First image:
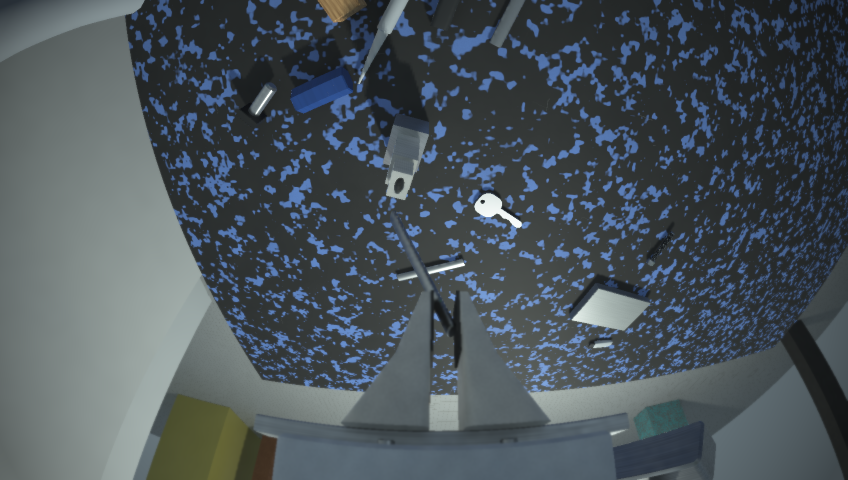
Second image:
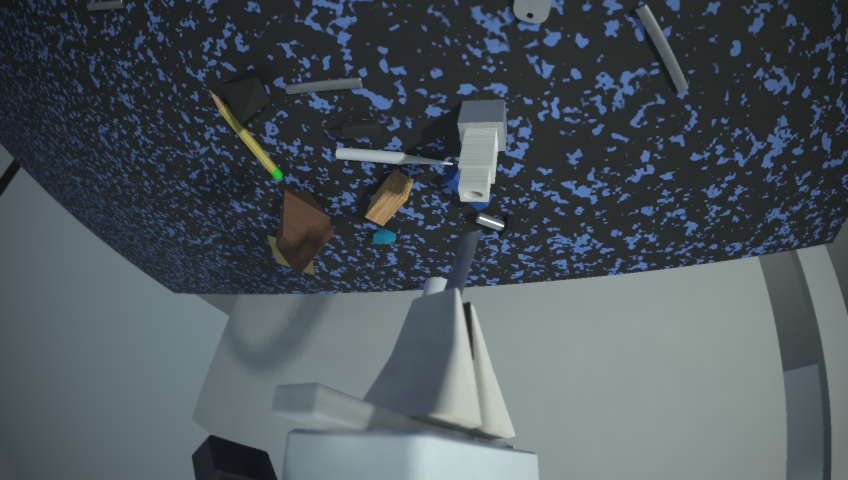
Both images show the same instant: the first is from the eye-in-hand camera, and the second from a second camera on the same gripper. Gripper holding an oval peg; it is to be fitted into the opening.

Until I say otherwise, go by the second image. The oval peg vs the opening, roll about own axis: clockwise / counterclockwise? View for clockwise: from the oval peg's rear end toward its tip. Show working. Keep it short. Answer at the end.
Across its tip, its midline runs from x=464, y=236 to x=478, y=233
Matched to the opening, that would run from x=463, y=234 to x=478, y=234
So it's rolled about 17° counterclockwise
Answer: Counterclockwise
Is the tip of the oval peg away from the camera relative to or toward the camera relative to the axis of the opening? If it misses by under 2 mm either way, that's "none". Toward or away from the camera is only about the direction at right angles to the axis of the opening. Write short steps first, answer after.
The second image: tip at x=471, y=234, opening at x=473, y=195
The first image: tip at x=393, y=216, opening at x=398, y=185
Let g be the gap along the axis, d the offset away from the second image's camera, and s the offset to the right in the second image
s ≈ 2.2 mm
In the second image it looks 20.0 mm out along the axis: 0.74 g + 0.67 d - 0.01 s = 20.0
In the first image it looks -0.1 mm across the axis (right is positive): -0.95 d - 0.32 s = -0.1
Solving: g = 27.6 mm, d = -0.6 mm
Answer: none
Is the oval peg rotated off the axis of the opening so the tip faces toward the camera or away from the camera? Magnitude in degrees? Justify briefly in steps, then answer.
If it were straight, the oval peg would be seen about 55° from end-on
It's seen about 31° from end-on
Its rear end leans 55 - 31 = 24° toward the camera, so its tip points away from the camera
Answer: 24° away
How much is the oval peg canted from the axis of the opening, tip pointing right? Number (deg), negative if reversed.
5
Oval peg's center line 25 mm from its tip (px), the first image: x=411, y=252
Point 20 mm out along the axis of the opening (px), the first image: x=395, y=204
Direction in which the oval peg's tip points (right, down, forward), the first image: [-0.37, -0.66, 0.66]
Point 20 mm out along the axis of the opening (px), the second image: x=468, y=223
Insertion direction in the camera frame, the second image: [0.21, -0.81, 0.54]
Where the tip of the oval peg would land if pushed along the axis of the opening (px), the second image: x=477, y=194
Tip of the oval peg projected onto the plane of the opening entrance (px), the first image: x=398, y=189
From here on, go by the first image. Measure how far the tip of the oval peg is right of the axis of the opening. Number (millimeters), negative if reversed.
-0.1
